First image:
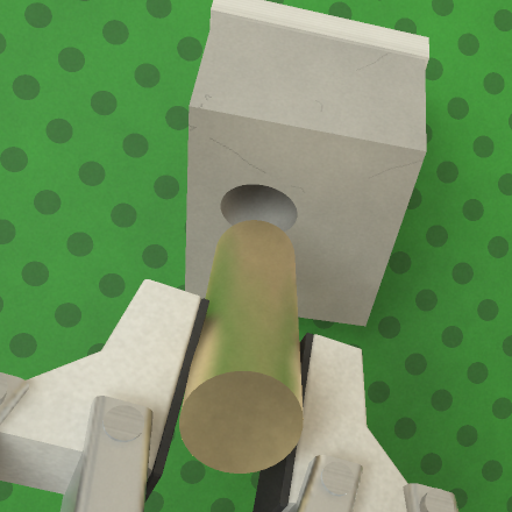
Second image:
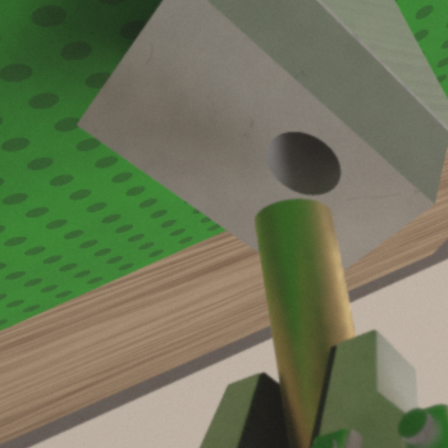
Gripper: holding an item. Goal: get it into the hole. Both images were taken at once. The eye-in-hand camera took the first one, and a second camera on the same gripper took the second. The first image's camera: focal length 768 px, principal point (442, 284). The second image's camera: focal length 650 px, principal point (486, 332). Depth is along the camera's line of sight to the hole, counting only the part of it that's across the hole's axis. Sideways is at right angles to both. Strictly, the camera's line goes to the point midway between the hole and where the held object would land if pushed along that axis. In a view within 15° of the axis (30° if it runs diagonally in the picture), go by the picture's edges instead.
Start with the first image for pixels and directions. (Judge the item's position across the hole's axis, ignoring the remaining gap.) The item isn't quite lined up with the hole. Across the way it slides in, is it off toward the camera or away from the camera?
toward
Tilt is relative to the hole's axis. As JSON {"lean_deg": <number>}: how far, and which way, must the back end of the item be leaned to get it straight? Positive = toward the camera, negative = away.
{"lean_deg": -30}
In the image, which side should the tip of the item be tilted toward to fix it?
Right
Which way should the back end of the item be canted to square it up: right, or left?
It should be canted left.
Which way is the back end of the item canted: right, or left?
It's canted right.
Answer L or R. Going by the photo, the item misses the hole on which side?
R
